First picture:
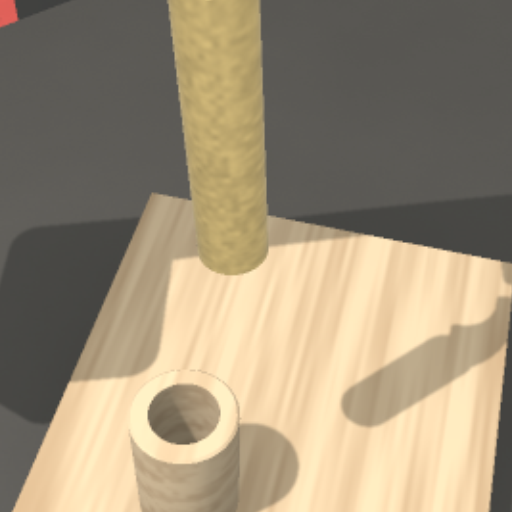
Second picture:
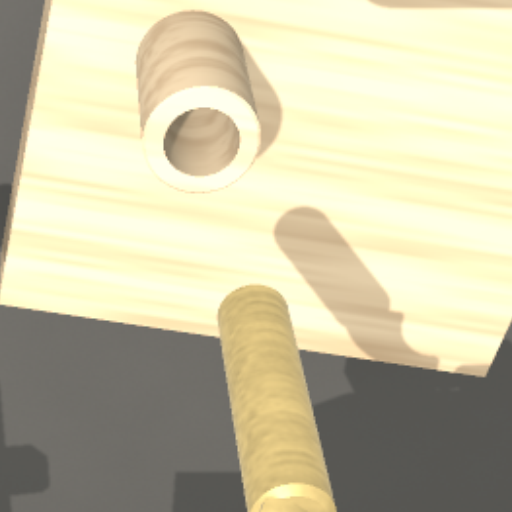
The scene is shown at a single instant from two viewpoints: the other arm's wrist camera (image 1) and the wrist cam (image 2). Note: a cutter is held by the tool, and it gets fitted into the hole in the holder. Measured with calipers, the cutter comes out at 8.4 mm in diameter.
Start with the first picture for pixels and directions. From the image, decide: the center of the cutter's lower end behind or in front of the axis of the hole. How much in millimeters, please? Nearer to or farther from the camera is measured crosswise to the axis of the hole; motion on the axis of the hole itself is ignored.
behind, 3 mm

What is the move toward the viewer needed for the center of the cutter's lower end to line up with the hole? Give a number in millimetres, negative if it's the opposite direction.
3

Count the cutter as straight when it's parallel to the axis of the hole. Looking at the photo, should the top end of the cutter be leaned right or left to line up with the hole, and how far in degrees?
Right, 3°

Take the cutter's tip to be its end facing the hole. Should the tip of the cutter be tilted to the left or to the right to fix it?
The tip should be tilted to the left.

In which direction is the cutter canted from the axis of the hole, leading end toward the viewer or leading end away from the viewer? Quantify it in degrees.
0°
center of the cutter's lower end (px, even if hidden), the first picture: x=233, y=253
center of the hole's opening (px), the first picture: x=184, y=413
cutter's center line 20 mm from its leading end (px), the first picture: x=223, y=122
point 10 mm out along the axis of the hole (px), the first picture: x=181, y=372
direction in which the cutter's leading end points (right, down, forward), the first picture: [-0.01, 0.61, 0.79]
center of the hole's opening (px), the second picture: x=201, y=142
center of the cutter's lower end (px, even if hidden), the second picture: x=252, y=311
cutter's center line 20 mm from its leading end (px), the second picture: x=271, y=411
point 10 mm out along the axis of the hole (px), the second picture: x=207, y=181
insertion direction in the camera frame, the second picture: [0.00, -0.63, 0.77]
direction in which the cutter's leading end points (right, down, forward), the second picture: [0.00, -0.59, 0.81]
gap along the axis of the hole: 29 mm
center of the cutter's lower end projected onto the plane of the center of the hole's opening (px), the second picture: x=230, y=186
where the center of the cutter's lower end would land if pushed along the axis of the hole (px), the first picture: x=232, y=390
